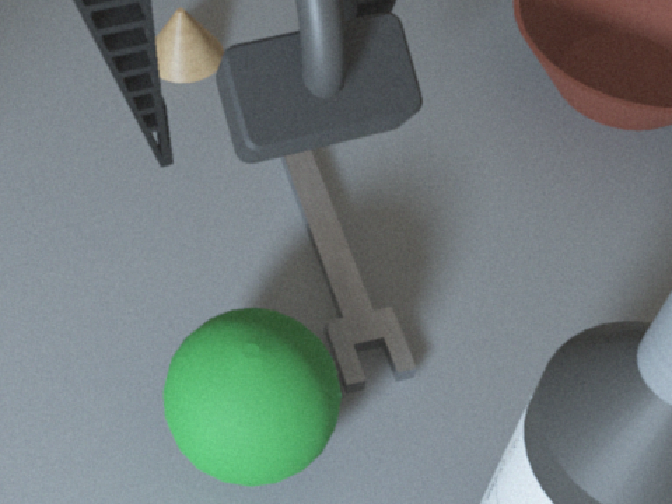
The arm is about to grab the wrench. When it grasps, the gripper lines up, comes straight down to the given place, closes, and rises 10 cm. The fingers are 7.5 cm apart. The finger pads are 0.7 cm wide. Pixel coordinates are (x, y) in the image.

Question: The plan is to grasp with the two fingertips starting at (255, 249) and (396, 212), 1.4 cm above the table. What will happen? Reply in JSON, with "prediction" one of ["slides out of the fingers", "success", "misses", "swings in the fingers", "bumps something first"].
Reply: {"prediction": "misses"}
